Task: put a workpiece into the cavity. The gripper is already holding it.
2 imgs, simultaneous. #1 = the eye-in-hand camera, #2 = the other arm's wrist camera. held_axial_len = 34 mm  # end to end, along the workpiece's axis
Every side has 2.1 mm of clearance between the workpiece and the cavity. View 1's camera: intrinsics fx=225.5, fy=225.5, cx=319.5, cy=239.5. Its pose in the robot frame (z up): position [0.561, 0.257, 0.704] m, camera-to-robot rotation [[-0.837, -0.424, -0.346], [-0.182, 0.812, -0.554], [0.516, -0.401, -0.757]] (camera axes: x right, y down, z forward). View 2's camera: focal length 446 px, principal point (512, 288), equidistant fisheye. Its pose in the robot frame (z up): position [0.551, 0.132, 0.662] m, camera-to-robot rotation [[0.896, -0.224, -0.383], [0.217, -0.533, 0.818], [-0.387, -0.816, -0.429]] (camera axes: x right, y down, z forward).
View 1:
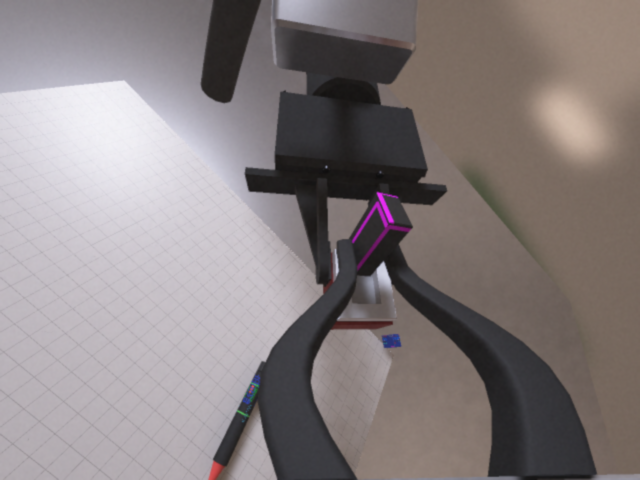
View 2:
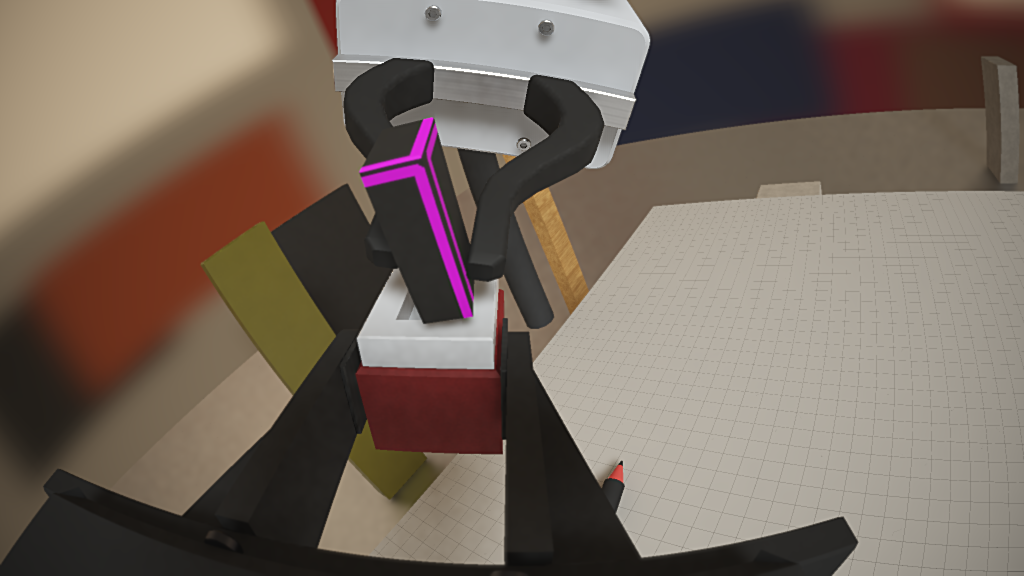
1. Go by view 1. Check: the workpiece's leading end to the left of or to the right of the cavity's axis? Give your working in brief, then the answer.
Tip at (356, 261), cavity at (364, 281)
Gap along the axis ≈ 5.5 mm
Pushed straight in, it lands at (353, 265)
Its miss has a component of 10.0 px to the left
Scale that way ≈ 1.97 px/mm
Offset = 10.0 / 1.97 = 5.1 mm
So: Left
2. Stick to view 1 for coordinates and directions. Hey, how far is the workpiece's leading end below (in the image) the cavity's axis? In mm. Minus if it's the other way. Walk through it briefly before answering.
Tip at (356, 261), cavity at (364, 281)
Gap along the axis ≈ 5.5 mm
Pushed straight in, it lands at (353, 265)
Its miss has a component of 16.2 px toward the top of the picture
Scale that way ≈ 1.95 px/mm
Offset = 16.2 / 1.95 = 8.3 mm
So: -8.3
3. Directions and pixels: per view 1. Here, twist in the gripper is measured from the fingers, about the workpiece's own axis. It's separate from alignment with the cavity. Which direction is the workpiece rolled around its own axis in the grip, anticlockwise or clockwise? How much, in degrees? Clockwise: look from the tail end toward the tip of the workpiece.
5° anticlockwise
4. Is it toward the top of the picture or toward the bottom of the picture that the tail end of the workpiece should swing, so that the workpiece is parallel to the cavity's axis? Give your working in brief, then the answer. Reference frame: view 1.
Tip at (356, 261)
30 mm back along its center line: (389, 215)
If it were straight, that would be at (380, 230)
The difference has a component of 17.9 px toward the top of the picture
At about 2.33 px/mm, that's 17.9 / 2.33 = 7.7 mm
Its tail end leans asin(7.7 / 30) = 15° that way, so its tip points toward the bottom of the picture
So: Down
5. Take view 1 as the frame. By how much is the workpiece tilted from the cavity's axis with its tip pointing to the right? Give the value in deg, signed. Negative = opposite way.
-10
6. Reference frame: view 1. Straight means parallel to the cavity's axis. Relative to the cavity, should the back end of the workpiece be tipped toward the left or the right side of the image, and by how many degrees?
Toward the left side, 10 degrees
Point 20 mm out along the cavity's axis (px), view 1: (380, 267)
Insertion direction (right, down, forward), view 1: [-0.14, 0.45, 0.88]
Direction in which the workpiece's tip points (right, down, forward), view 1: [-0.30, 0.65, 0.70]
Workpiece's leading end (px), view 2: (450, 292)
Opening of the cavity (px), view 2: (435, 296)
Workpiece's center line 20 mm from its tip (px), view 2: (422, 210)
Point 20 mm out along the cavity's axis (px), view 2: (429, 211)
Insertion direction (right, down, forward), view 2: [0.00, 0.89, 0.46]
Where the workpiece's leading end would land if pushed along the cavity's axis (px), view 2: (452, 315)
